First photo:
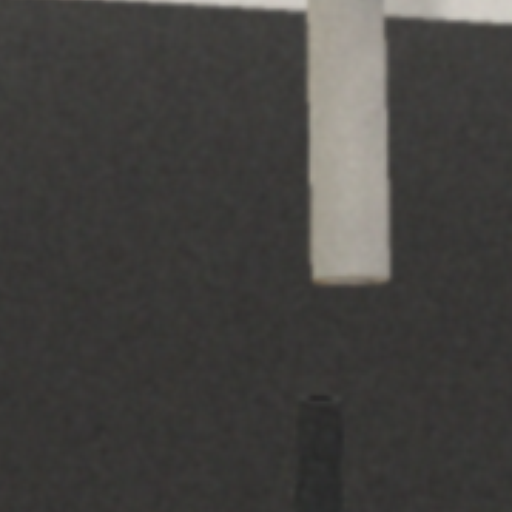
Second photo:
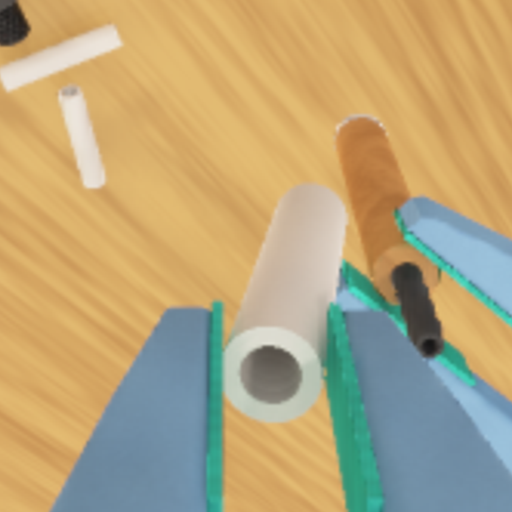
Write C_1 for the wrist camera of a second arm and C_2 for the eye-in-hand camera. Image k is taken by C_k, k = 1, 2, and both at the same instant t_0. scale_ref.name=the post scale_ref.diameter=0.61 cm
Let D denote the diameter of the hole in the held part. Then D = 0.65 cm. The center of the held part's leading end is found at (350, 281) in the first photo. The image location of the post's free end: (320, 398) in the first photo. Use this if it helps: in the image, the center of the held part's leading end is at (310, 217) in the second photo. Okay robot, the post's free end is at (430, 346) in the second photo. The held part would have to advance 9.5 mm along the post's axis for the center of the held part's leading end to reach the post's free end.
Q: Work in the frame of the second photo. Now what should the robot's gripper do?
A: Swing the held part's back end 7° to the right and 9° away from the viewer, pivoting on its leading end. Shift the held part 12.8 mm to the right and 32.8 mm away from the viewer. Then push it straight on.
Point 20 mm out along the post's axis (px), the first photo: (323, 210)
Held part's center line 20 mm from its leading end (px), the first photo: (348, 139)
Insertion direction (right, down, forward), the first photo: [-0.01, 0.99, 0.15]
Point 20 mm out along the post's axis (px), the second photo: (453, 417)
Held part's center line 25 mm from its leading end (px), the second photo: (295, 277)
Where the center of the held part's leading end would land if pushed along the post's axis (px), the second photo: (306, 192)
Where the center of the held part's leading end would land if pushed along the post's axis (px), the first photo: (349, 348)

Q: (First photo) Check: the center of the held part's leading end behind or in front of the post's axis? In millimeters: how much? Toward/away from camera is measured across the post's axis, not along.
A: 35.0 mm behind

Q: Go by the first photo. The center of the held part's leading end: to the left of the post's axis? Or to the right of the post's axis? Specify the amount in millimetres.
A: 3.4 mm right

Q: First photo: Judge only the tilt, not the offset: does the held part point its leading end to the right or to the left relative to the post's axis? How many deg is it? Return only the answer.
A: 2° right

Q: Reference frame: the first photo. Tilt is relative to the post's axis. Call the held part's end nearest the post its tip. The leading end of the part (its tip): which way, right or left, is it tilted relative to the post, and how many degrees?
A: Right, 2°
